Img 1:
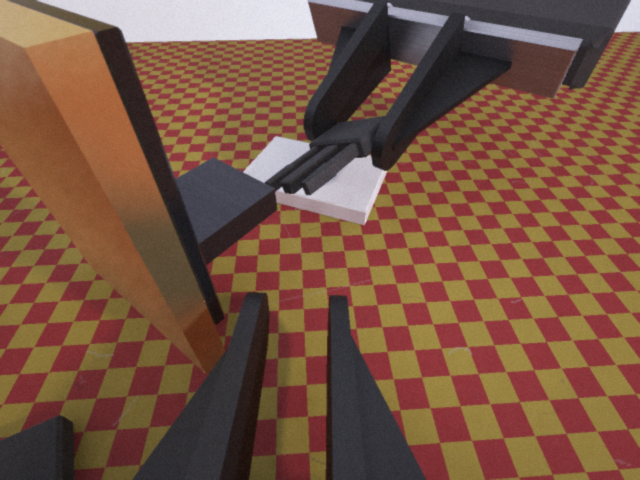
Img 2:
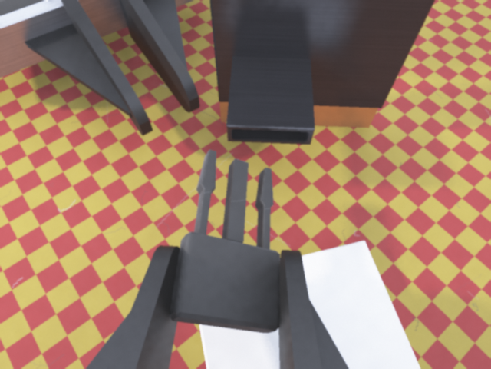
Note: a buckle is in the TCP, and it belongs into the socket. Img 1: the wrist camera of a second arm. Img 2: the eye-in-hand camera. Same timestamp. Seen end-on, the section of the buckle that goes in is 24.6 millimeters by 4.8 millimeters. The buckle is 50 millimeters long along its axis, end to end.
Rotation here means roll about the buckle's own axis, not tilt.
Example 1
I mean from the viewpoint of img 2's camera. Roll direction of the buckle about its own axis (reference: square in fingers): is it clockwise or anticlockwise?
clockwise
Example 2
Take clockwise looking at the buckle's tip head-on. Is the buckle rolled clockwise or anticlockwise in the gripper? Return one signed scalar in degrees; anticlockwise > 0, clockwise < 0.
25
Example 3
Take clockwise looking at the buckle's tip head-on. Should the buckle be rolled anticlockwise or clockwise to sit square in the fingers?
clockwise
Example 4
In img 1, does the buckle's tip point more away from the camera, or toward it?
toward
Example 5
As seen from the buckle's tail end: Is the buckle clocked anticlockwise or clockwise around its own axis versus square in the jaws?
clockwise
